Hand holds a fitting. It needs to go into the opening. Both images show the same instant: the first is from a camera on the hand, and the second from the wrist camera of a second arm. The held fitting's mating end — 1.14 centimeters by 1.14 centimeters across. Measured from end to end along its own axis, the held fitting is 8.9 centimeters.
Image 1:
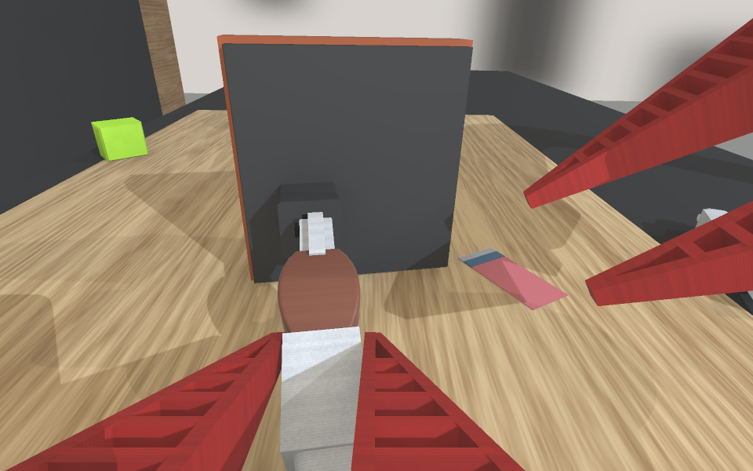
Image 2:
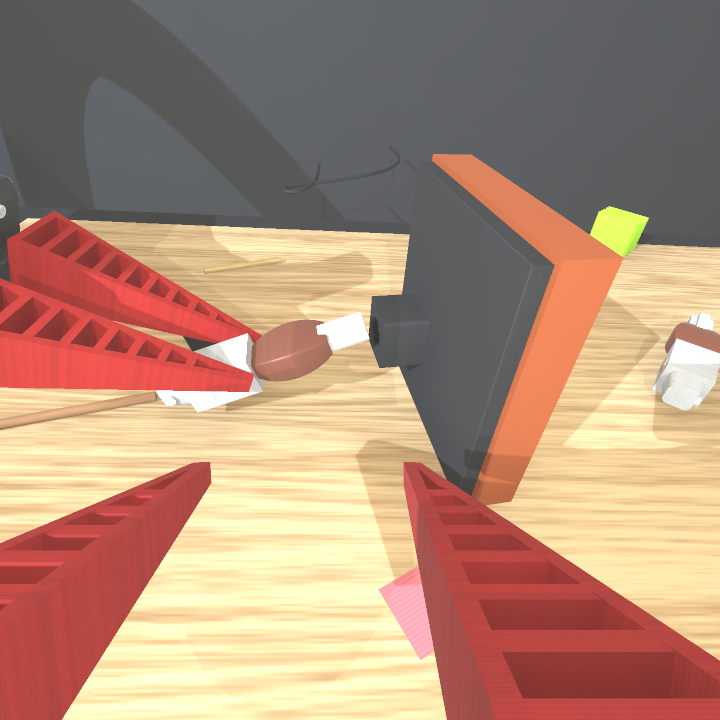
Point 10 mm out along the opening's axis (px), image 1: (312, 241)
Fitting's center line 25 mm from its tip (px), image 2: (308, 344)
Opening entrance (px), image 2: (375, 331)
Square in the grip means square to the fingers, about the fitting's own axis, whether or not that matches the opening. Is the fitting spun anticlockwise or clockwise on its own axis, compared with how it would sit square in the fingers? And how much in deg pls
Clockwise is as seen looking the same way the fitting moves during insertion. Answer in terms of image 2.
3 degrees clockwise
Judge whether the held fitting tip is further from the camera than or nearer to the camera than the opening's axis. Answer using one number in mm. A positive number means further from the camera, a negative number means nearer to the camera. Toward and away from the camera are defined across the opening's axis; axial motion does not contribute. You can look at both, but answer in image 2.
-4.1
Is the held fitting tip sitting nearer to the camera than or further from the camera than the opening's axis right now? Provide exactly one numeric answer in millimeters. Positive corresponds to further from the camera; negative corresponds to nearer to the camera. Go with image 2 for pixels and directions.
-4.1
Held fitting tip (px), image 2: (365, 325)
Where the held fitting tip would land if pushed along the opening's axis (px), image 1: (315, 217)
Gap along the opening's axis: 5.3 mm
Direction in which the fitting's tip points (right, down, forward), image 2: [0.95, -0.31, -0.05]
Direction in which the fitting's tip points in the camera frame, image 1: [-0.14, -0.72, 0.68]
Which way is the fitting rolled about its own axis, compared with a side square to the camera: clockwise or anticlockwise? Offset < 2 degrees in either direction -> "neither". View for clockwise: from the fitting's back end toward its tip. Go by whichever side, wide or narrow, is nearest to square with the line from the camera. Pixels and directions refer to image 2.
Clockwise
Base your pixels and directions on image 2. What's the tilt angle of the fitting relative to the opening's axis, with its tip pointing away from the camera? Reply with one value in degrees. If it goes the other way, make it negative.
-13
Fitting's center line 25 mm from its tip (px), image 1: (318, 278)
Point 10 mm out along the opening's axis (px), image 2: (352, 333)
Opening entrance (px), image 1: (311, 229)
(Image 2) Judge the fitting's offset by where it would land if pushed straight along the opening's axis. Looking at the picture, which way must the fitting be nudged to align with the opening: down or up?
Down
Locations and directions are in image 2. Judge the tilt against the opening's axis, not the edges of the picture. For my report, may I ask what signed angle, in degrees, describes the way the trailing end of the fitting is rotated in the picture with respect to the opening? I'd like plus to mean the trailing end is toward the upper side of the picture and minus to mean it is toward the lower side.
-14°
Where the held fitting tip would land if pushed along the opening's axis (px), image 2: (377, 324)
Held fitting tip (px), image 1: (316, 223)
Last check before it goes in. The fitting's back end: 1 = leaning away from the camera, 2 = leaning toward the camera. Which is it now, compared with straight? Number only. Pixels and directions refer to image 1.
1
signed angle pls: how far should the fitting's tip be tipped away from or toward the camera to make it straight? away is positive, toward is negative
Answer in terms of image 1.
+19°
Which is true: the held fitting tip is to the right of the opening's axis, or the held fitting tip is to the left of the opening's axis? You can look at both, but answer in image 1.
Right
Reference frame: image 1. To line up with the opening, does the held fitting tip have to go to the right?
No
